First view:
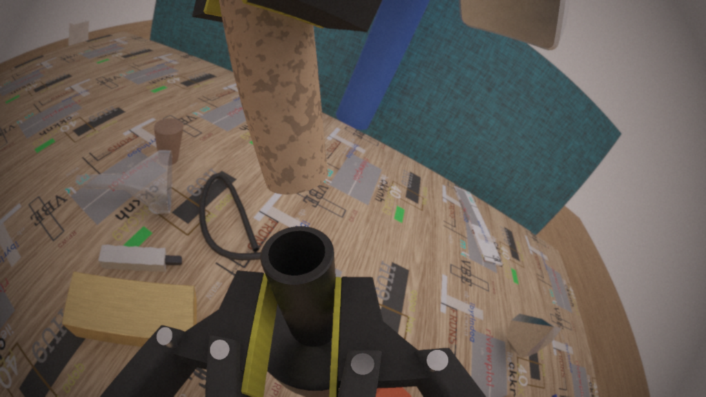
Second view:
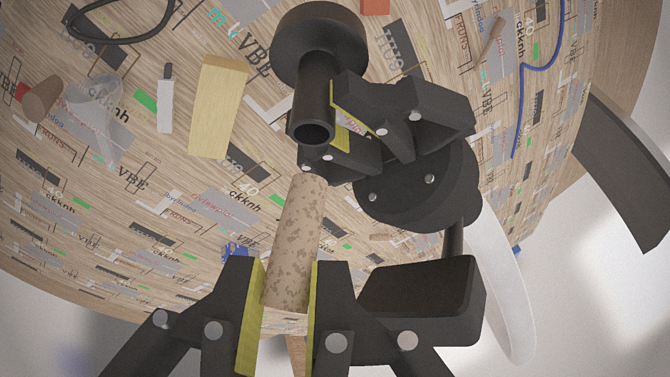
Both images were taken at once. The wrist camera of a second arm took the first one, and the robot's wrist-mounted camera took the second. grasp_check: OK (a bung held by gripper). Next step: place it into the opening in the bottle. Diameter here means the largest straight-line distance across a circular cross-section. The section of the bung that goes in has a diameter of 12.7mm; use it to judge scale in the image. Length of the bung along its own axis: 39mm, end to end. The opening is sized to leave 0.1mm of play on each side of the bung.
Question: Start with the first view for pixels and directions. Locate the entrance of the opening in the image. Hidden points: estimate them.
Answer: (296, 251)

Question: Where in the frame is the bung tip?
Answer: (296, 177)

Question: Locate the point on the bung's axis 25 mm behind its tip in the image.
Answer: (269, 31)

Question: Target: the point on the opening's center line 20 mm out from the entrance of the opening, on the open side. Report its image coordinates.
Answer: (282, 178)

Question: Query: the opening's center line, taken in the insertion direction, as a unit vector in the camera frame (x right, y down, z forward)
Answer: [-0.01, 0.76, 0.65]

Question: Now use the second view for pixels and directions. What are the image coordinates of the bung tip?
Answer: (310, 181)

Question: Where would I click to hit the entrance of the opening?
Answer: (311, 134)

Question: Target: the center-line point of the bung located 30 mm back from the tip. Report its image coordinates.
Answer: (288, 278)

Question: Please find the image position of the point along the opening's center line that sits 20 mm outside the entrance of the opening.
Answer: (307, 186)

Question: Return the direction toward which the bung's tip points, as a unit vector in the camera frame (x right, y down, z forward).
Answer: [0.17, -0.90, 0.41]

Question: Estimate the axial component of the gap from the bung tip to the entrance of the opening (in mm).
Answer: 19.6 mm

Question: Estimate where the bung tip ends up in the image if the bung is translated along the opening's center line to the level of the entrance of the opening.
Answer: (313, 130)

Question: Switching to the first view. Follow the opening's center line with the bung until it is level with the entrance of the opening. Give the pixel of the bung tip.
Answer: (307, 248)

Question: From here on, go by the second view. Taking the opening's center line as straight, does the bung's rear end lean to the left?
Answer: yes

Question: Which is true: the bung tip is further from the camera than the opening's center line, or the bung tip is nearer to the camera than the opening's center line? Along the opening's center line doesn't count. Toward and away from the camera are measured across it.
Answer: nearer

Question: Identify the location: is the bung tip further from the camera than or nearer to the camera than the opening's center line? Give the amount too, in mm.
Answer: nearer, 2.6 mm
